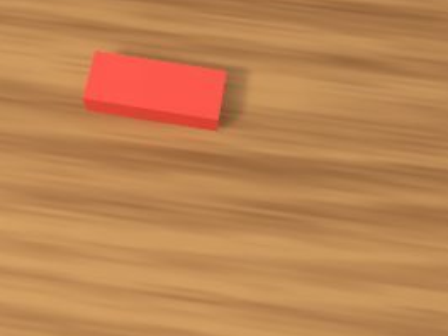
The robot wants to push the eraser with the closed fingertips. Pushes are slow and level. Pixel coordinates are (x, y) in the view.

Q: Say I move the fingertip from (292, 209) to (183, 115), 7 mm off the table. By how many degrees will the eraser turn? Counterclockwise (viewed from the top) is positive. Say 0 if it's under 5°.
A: 9
